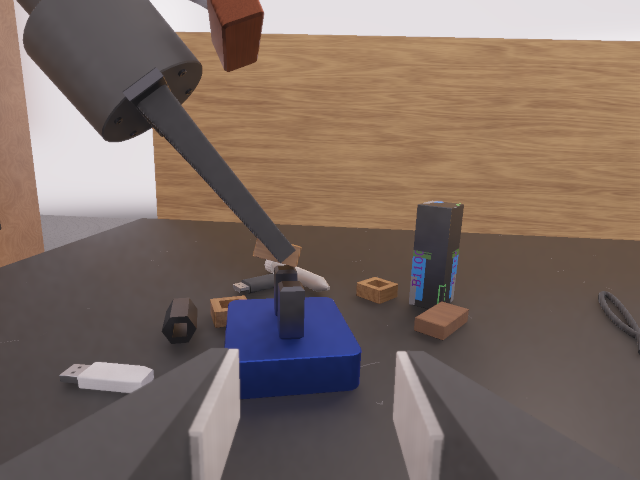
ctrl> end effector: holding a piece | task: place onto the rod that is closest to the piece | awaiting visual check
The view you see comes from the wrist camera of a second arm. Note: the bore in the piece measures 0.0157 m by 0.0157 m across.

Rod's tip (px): [285, 267]
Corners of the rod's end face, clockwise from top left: [277, 265], [292, 265], [294, 269], [278, 269]
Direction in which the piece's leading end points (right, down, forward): [-0.26, 0.97, -0.01]
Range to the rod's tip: 26.6 cm
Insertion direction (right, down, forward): [-0.03, 0.97, 0.23]
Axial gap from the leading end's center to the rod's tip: 6.1 mm
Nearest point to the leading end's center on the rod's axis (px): [285, 258]
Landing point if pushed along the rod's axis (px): [274, 269]
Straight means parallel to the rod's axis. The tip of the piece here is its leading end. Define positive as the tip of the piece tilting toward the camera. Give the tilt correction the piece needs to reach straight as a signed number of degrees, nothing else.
-12
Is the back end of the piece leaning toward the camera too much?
No
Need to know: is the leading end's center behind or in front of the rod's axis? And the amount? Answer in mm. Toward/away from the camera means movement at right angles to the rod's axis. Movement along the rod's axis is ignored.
Can't tell exactly from this view: probably between 9.0 mm in front and 1.0 mm behind. I'd look again from closer, or from another side.
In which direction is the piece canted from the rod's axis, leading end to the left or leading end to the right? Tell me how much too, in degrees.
14° left
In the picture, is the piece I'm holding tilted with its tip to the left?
Yes
